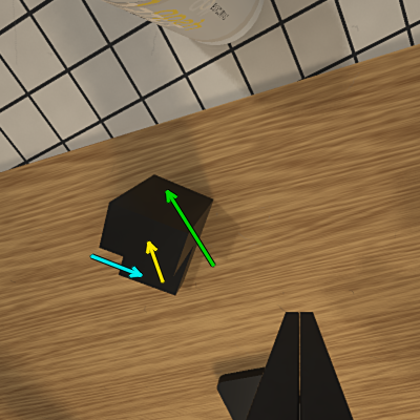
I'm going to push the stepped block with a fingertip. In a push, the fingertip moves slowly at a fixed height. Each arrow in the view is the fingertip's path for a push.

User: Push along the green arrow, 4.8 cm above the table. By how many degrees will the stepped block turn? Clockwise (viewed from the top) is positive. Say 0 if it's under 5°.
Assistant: -27

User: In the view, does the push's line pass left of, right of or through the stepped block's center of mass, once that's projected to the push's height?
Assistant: Right of it

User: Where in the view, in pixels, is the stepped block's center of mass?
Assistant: (162, 232)

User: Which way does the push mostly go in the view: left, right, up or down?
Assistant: up

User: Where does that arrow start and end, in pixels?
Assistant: From (213, 265) to (167, 191)
